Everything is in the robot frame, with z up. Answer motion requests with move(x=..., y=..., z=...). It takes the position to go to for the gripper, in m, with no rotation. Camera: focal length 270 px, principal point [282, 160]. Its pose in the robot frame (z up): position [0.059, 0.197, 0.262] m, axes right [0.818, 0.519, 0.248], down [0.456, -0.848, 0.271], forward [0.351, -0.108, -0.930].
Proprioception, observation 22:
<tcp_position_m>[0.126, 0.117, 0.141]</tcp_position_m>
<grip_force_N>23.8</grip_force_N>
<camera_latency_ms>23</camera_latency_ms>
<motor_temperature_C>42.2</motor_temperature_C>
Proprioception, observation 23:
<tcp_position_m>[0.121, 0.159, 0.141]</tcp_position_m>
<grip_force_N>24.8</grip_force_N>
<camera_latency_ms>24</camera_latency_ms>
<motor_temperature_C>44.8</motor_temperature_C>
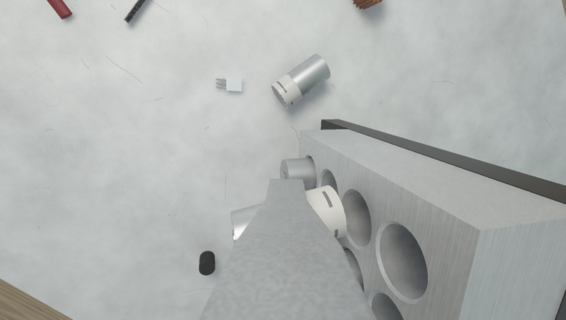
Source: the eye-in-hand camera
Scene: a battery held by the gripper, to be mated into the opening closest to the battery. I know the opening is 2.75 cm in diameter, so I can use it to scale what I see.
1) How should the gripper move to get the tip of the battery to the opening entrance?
move(x=0.131, y=0.160, z=0.145)
